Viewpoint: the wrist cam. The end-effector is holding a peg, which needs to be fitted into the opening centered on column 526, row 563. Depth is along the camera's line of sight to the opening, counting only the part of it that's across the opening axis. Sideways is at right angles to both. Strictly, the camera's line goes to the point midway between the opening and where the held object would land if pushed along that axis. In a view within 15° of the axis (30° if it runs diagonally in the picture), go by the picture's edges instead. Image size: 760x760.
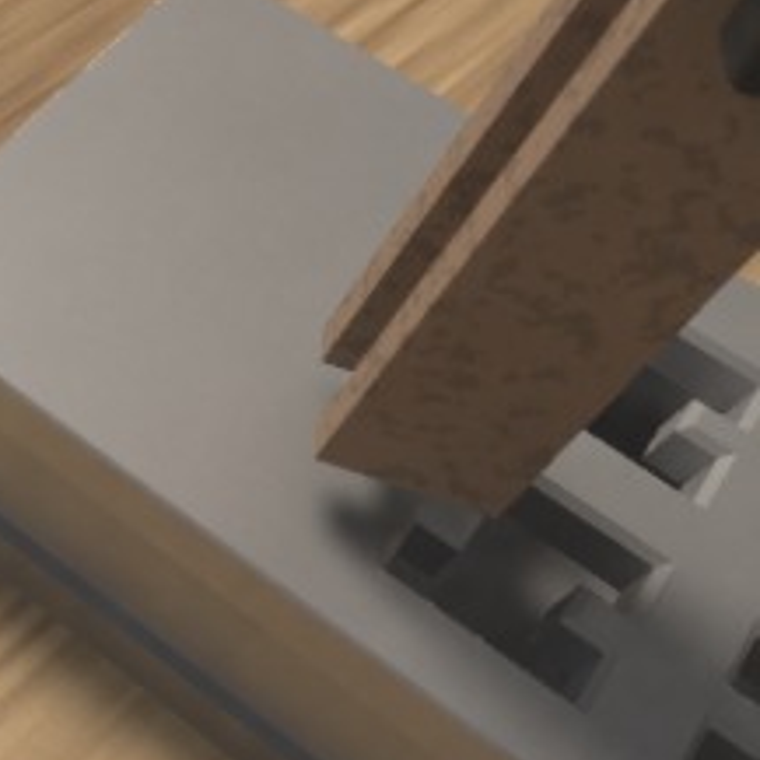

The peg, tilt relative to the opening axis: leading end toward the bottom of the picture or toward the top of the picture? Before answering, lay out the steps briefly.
Leading end at (402, 424)
30 mm back along its center line: (589, 196)
If it were straight, that would be at (591, 216)
The difference has a component of 17.6 px toward the top of the picture
At about 14.34 px/mm, that's 17.6 / 14.34 = 1.2 mm
Its top leans asin(1.2 / 30) = 2° that way, so its leading end points toward the bottom of the picture
=> down
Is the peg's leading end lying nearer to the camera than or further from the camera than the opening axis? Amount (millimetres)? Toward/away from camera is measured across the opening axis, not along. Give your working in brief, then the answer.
Leading end at (402, 424), opening at (526, 563)
Gap along the axis ≈ 4.5 mm
Pushed straight in, it lands at (379, 449)
Its miss has a component of 8.0 px nearer to the camera
Scale that way ≈ 8.52 px/mm
Offset = 8.0 / 8.52 = 0.9 mm
=> nearer, 0.9 mm
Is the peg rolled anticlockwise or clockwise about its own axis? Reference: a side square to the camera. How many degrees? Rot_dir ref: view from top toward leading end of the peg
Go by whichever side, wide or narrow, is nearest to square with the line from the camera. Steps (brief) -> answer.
Across its leading end, its midline runs from (323, 398) to (483, 449)
Square to the camera, that would run from (332, 376) to (475, 473)
So it's rolled about 25° anticlockwise
=> anticlockwise, 25°
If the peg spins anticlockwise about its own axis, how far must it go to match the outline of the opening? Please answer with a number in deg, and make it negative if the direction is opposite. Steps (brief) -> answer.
Across its leading end, its midline runs from (323, 398) to (483, 449)
Matched to the opening, that would run from (331, 377) to (476, 472)
So it's rolled about 23° anticlockwise
=> -23
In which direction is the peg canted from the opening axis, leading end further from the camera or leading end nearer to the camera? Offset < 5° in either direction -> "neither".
neither
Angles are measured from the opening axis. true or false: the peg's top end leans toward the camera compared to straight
false
